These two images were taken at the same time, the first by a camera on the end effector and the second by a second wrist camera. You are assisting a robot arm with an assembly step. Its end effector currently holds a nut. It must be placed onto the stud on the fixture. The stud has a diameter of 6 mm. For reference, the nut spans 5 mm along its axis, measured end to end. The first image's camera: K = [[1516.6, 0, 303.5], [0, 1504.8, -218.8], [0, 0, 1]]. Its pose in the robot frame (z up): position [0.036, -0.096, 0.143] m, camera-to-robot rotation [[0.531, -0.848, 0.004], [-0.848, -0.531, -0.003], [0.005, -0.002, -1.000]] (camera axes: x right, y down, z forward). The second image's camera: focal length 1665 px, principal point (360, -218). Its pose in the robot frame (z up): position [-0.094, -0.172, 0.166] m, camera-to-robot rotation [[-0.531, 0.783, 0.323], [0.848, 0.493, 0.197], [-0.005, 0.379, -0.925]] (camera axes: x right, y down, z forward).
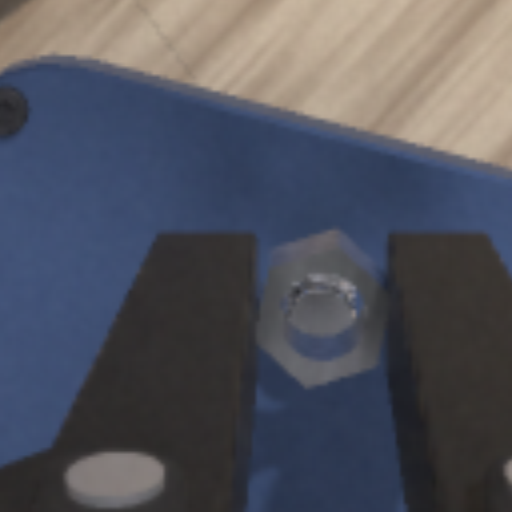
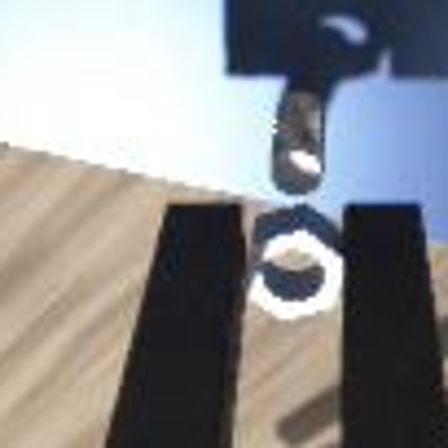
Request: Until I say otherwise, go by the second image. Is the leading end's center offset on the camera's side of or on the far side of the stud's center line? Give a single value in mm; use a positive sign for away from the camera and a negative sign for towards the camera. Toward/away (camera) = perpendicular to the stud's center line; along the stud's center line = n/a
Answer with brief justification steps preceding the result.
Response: The second image: leading end at (295, 244), stud at (296, 174)
The first image: leading end at (321, 294), stud at (321, 324)
Let g be the gap along the axis, d the offset away from the second image's camera, and s the offset to the right in the second image
s ≈ 0.3 mm
In the second image it looks 6.9 mm out along the axis: 0.58 g + 0.81 d = 6.9
In the first image it looks -2.2 mm out along the axis: 0.34 g - 0.94 d - 0.11 s = -2.2
Solving: g = 5.8 mm, d = 4.4 mm
=> 4.4
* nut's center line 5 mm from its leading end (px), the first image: (322, 317)
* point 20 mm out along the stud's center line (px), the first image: (325, 425)
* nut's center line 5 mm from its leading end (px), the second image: (293, 275)
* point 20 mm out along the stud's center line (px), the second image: (288, 300)
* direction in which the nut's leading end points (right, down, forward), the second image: [0.00, -0.38, 0.93]
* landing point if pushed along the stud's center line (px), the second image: (297, 209)
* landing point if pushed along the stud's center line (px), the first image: (320, 271)

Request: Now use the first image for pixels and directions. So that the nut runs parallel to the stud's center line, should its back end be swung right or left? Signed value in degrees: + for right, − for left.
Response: 0
